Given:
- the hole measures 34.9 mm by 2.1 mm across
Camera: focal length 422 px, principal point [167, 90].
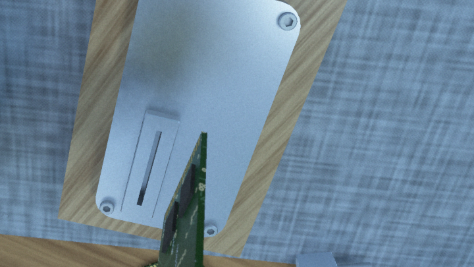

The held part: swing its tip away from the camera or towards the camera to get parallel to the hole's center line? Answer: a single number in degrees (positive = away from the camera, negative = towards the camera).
7
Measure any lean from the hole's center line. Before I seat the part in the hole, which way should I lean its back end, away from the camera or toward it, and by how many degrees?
Toward the camera, by 7 degrees.
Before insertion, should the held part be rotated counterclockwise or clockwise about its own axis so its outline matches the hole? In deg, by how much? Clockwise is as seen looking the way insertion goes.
Counterclockwise, 4°
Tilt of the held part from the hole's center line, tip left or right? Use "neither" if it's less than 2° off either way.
Right
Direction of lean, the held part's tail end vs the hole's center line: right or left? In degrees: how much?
Left, 4°
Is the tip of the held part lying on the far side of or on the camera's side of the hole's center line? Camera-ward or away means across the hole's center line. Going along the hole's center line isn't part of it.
Camera's side
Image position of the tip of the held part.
[184, 176]
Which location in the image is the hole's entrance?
[148, 169]
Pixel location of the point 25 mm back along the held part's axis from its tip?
[177, 248]
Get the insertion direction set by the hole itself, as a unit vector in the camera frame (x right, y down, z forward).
[0.03, -0.40, 0.92]
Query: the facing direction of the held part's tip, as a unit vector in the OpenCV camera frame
[0.10, -0.51, 0.86]
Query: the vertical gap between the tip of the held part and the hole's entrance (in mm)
34.1 mm
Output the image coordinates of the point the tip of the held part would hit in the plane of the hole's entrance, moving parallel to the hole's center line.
[183, 121]
